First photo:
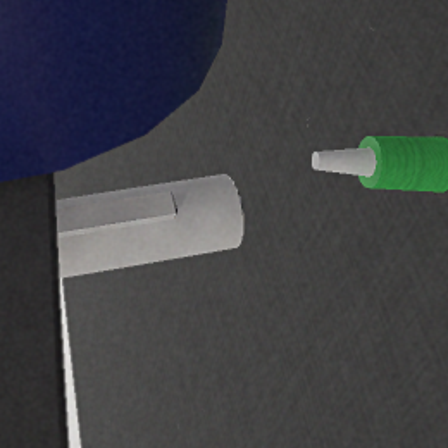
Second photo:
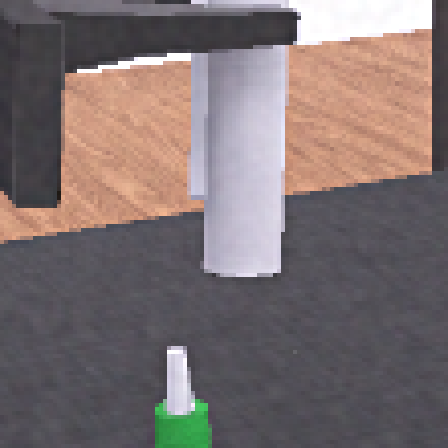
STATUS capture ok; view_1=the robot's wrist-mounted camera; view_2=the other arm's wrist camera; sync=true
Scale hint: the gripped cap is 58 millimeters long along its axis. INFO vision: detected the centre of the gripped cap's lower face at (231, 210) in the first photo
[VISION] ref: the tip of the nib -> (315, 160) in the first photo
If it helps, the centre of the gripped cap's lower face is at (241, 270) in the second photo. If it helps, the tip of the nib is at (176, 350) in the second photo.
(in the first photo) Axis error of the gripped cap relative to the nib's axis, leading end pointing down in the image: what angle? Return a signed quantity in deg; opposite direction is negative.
-8
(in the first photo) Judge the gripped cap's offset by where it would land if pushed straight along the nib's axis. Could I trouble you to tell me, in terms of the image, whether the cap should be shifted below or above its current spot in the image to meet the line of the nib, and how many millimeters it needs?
Above, 9 mm
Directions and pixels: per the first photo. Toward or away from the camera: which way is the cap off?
Away from the camera
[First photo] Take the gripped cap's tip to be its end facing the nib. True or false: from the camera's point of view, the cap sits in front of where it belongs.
False
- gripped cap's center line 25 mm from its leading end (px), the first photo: (89, 234)
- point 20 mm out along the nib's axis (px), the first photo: (202, 158)
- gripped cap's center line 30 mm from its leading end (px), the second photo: (246, 82)
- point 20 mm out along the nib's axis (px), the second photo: (168, 234)
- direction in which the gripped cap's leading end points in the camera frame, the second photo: [-0.03, 0.94, 0.34]
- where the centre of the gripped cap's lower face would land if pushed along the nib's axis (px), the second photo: (245, 337)
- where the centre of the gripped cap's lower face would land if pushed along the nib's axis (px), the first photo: (293, 210)
